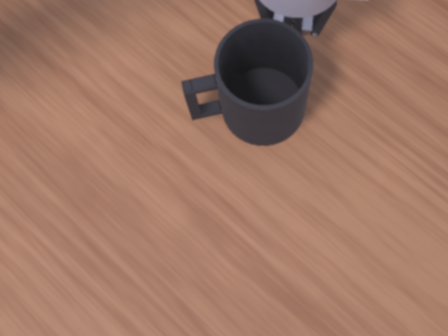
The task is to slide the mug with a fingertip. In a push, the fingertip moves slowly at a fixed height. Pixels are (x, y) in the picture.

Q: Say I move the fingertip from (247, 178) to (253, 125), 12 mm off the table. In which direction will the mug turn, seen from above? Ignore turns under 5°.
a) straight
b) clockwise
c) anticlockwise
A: a

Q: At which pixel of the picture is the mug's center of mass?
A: (256, 90)

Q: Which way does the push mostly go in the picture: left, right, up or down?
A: up
